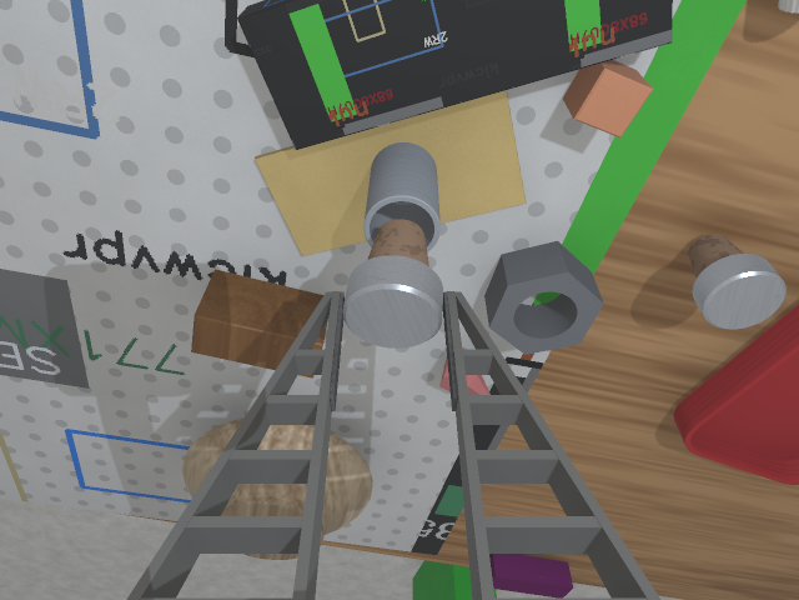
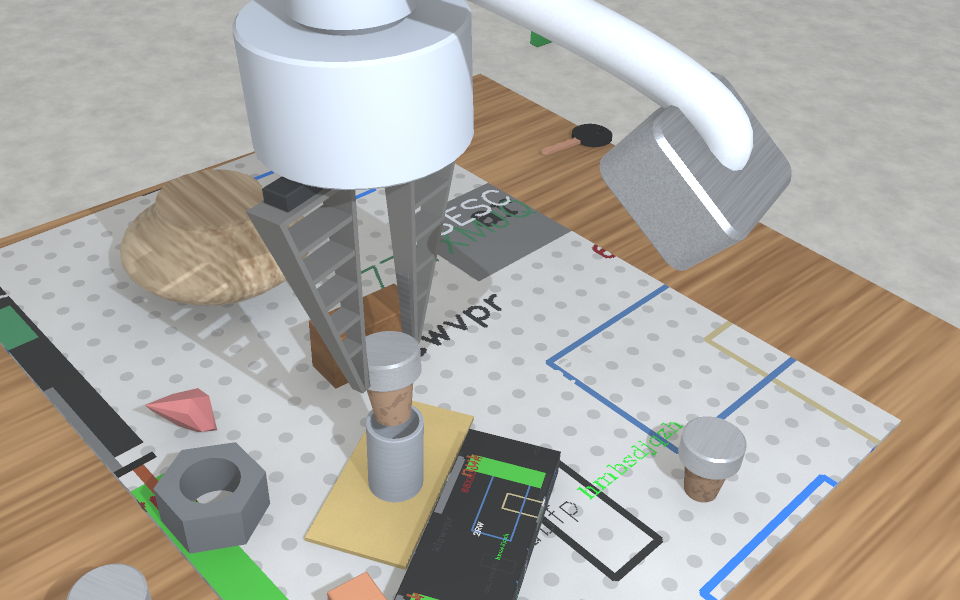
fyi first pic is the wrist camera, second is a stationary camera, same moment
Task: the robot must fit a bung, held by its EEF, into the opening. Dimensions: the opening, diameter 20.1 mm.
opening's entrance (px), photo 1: (401, 230)
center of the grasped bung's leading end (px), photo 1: (401, 237)
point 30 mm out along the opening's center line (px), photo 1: (399, 291)
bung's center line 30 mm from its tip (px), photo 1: (392, 312)
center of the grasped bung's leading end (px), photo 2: (393, 414)
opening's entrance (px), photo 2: (394, 420)
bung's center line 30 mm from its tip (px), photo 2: (385, 354)
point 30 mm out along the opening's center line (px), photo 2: (393, 366)
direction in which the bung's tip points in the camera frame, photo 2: [0.05, 0.86, 0.51]
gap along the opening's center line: 3 mm
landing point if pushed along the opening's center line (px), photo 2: (393, 419)
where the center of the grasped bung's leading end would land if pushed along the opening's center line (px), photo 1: (401, 232)
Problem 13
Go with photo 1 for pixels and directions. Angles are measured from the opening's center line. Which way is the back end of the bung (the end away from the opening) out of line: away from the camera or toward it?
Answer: Away from the camera
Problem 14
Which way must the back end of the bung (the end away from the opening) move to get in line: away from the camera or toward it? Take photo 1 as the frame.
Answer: Toward it
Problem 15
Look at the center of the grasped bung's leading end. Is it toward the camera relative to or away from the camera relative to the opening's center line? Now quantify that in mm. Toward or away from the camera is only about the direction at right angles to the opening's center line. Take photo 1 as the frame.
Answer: away, 1 mm
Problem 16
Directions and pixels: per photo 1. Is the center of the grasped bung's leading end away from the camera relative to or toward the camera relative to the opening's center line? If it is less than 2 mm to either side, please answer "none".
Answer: none
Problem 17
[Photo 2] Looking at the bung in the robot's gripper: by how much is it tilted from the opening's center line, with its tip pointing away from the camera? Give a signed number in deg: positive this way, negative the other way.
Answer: -8
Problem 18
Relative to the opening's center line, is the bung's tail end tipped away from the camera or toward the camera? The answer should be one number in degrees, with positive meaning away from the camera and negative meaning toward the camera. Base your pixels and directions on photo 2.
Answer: 8
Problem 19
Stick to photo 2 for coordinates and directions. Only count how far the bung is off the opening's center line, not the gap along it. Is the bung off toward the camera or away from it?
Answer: away
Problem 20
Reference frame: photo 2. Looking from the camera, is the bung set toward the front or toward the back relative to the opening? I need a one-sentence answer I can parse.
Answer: It is set toward the back.
